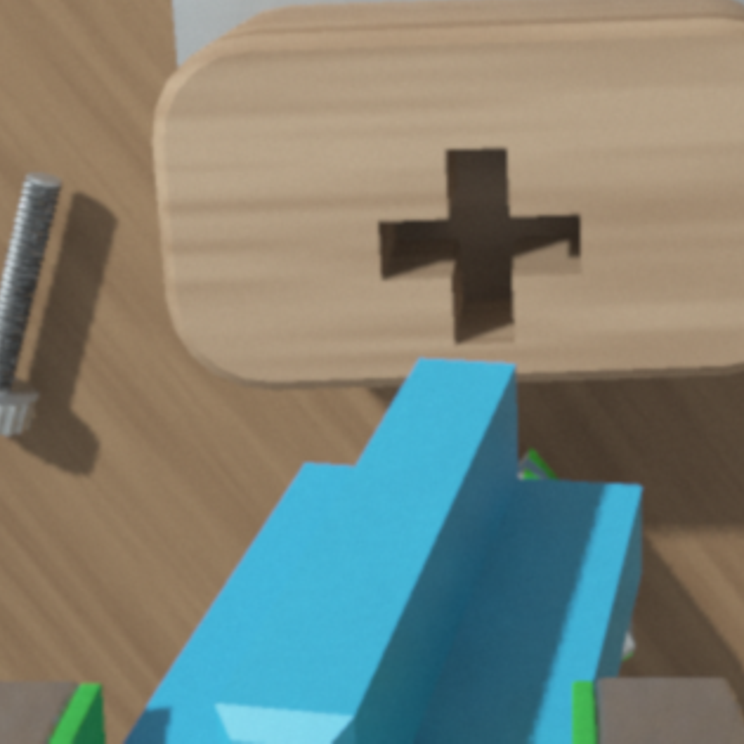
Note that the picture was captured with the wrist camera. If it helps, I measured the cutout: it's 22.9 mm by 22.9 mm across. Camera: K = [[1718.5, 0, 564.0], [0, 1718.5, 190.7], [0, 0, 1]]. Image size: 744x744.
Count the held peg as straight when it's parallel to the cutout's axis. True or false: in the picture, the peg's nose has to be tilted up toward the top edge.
False
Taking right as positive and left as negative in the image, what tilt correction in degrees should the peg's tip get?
-10°
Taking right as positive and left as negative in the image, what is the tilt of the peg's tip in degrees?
10°
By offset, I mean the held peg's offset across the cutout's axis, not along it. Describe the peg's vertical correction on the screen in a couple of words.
Move it down
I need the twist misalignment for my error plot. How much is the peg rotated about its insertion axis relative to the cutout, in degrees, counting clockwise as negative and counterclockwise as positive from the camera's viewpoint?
-2°
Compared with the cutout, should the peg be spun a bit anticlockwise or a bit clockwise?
anticlockwise
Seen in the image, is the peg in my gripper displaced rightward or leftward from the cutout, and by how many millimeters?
Rightward, 3.1 mm
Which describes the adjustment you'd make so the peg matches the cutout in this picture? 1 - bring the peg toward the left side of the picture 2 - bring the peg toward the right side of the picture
1
